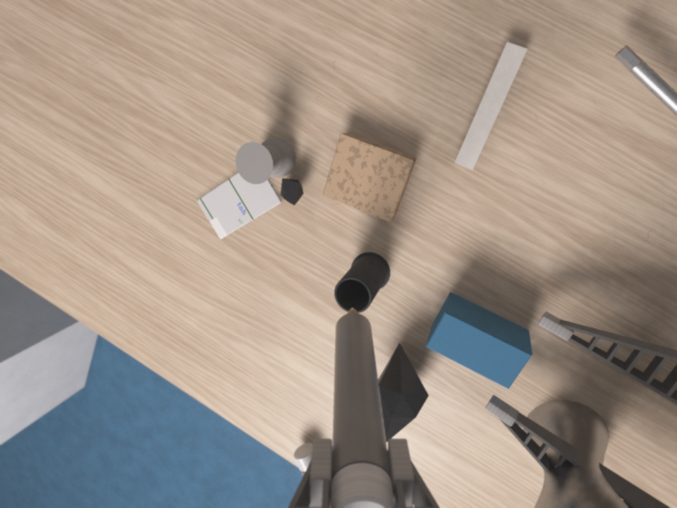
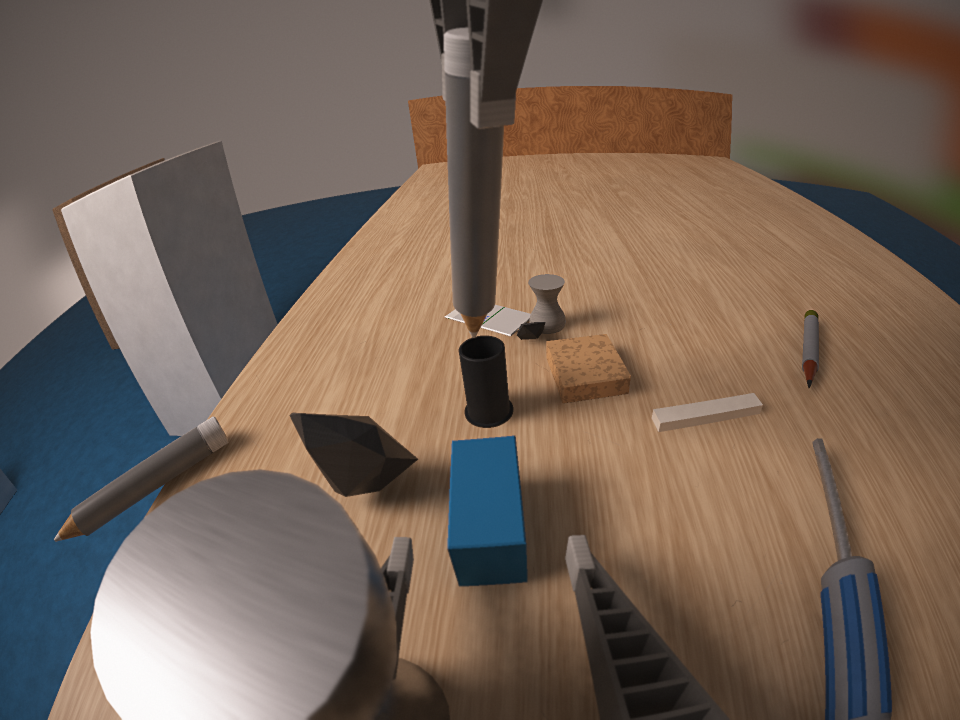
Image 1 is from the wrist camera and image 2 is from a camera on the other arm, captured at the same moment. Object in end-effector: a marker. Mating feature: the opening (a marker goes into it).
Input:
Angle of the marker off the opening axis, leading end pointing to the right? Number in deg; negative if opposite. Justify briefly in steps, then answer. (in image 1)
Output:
Leading end at (352, 309)
50 mm back along its center line: (354, 356)
If it were straight, that would be at (322, 353)
The difference has a component of 31.5 px to the right
At about 2.04 px/mm, that's 31.5 / 2.04 = 15.4 mm
Its back end leans asin(15.4 / 50) = 18° that way, so its leading end points to the left
Answer: -18
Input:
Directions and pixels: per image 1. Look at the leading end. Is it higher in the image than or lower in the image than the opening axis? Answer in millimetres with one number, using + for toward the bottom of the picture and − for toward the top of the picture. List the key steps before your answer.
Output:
Leading end at (352, 309), opening at (352, 295)
Gap along the axis ≈ 9.3 mm
Pushed straight in, it lands at (356, 302)
Its miss has a component of 6.5 px toward the bottom of the picture
Scale that way ≈ 1.55 px/mm
Offset = 6.5 / 1.55 = 4.2 mm
Answer: 4.2
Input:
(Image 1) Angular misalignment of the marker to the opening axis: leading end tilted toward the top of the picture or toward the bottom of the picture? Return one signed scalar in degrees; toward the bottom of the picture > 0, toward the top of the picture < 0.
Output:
0
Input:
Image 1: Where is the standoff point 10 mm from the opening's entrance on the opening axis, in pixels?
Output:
(347, 302)
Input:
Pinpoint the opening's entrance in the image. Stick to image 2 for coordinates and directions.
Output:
(481, 347)
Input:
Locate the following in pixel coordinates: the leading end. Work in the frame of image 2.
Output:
(473, 336)
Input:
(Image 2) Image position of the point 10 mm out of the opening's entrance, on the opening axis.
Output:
(479, 330)
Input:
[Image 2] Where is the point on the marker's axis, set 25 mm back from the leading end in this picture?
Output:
(474, 298)
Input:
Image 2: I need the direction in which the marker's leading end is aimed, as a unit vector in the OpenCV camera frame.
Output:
[0.00, 0.61, 0.79]
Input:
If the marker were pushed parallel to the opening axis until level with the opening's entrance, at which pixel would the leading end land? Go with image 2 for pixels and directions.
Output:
(475, 352)
